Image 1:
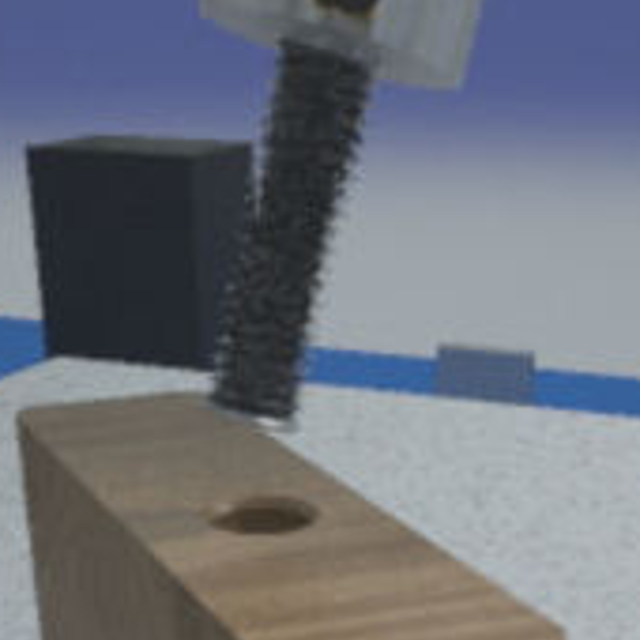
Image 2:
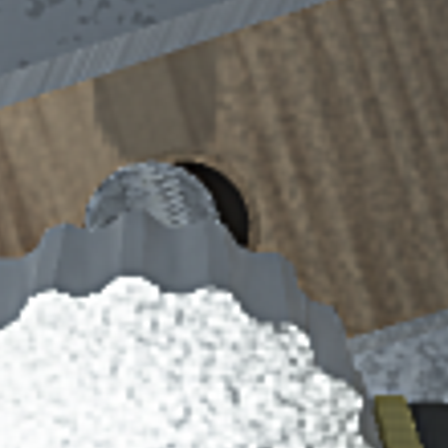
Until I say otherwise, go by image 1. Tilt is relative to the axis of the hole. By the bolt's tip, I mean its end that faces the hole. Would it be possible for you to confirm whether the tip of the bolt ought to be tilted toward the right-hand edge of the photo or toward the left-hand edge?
It ought to be tilted toward the right-hand edge.
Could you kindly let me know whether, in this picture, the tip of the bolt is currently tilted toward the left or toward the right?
The tip is tilted toward the left.
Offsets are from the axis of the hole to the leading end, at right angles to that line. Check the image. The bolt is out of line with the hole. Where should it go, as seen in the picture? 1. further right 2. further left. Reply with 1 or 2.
1
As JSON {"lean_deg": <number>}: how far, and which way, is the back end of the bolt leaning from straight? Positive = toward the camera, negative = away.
{"lean_deg": -9}
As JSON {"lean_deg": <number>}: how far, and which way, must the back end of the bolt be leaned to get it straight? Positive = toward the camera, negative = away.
{"lean_deg": 9}
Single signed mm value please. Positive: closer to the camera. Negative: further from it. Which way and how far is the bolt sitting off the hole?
1
